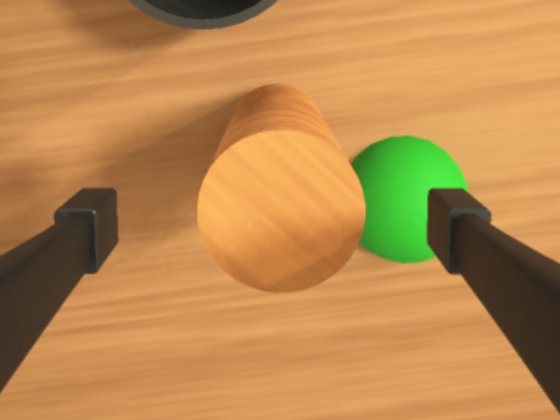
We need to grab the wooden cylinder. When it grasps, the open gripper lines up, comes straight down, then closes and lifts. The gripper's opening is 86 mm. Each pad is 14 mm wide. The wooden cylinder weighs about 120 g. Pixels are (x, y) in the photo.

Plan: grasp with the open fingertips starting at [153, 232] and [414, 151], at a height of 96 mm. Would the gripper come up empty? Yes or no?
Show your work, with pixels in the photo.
Way in: clear.
The fingers overlap it by 22 mm from their tips.
Width at the pads: 45 mm
Once gripped, the pads press on it head-on.
Weight: about 120 g
Center of mass: [278, 158], 2 mm horizontally from the middle of where it's gripped
The pads can hold that.
Answer: No
